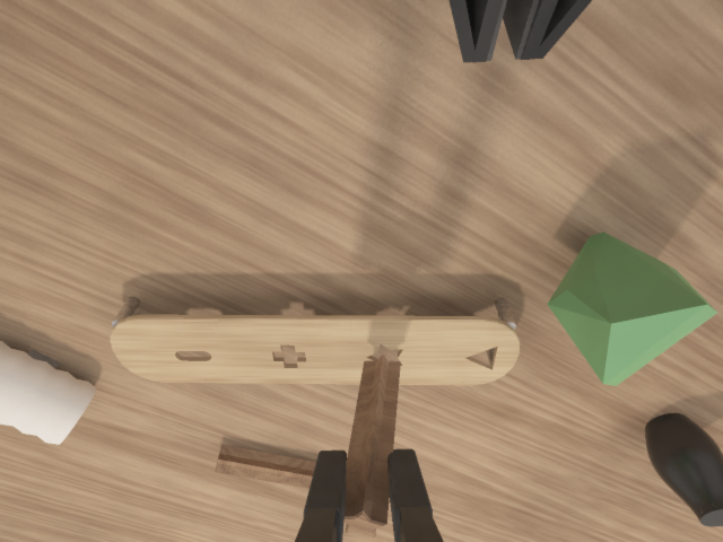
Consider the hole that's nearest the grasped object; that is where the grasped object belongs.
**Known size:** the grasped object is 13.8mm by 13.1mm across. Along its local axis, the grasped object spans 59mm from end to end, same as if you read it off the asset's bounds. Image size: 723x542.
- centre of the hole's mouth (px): (386, 357)
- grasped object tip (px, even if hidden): (381, 366)
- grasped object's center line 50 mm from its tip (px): (365, 493)
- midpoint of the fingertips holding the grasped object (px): (367, 466)
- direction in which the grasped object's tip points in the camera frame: [0.13, -0.56, 0.82]
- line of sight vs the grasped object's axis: 46°
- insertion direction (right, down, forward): [0.03, -0.60, 0.80]
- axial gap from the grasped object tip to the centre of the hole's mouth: 7.1 mm
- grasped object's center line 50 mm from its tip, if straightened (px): (383, 498)
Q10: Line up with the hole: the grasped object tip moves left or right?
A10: right
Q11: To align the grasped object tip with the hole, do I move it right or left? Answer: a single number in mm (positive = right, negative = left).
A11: 1.8
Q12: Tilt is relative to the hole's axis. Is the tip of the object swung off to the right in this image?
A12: Yes.
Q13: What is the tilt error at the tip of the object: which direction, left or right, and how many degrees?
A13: Right, 6°
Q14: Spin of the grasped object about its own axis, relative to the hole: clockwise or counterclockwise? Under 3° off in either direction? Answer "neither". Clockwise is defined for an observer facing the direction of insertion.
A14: clockwise
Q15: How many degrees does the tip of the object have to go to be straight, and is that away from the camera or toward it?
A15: 2°, toward the camera
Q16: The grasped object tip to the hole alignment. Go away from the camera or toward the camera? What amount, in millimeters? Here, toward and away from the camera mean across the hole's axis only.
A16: away, 2.7 mm
